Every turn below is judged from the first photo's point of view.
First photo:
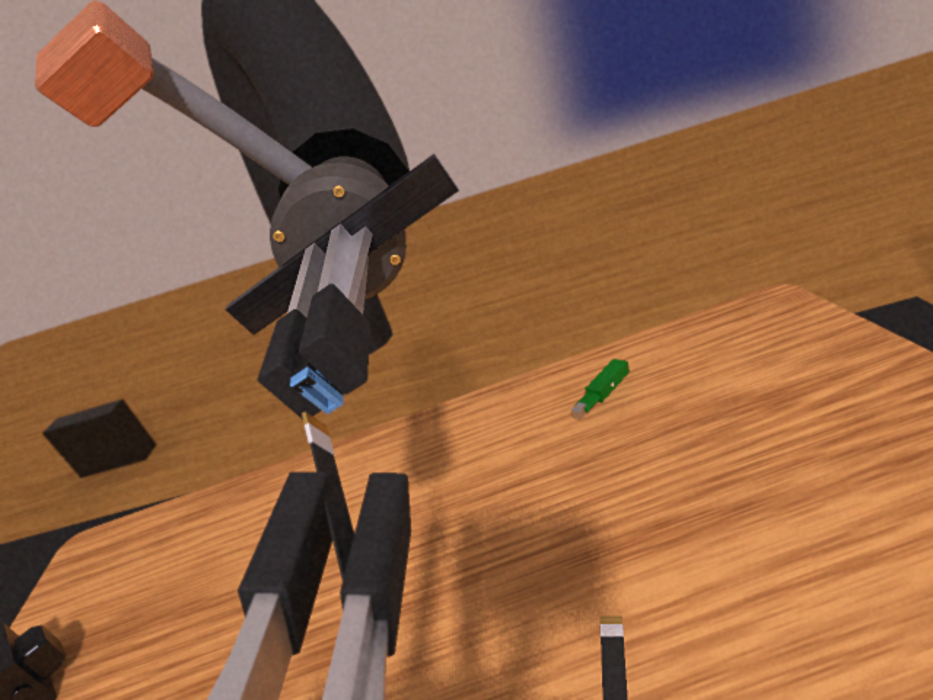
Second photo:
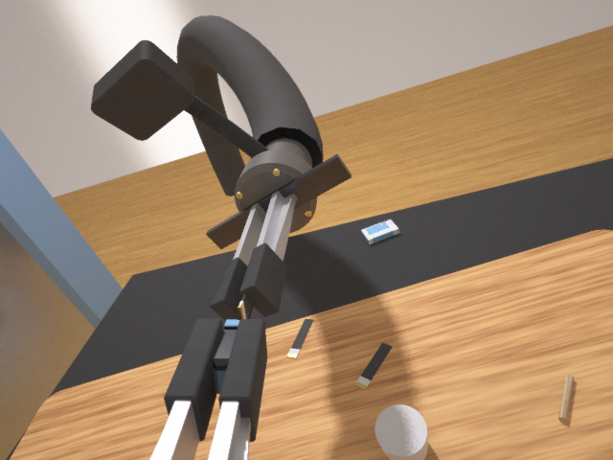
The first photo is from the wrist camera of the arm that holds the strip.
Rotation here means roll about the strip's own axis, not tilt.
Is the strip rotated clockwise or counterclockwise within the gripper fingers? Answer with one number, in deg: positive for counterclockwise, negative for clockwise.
22

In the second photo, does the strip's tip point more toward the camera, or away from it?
toward
